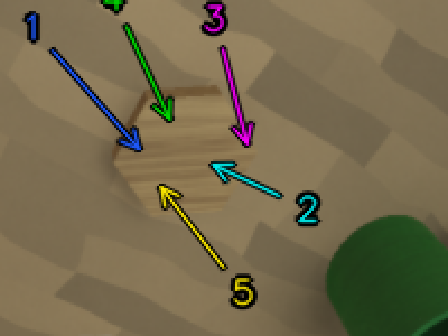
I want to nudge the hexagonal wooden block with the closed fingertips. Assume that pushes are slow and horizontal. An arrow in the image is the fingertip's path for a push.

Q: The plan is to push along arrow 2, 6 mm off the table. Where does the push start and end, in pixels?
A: From (279, 195) to (213, 164)

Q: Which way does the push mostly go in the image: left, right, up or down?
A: left

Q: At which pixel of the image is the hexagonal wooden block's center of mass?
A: (184, 151)

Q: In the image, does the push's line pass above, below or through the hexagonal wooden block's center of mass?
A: Through it

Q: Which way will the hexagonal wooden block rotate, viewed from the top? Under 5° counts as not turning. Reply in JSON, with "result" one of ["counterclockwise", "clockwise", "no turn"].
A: {"result": "no turn"}
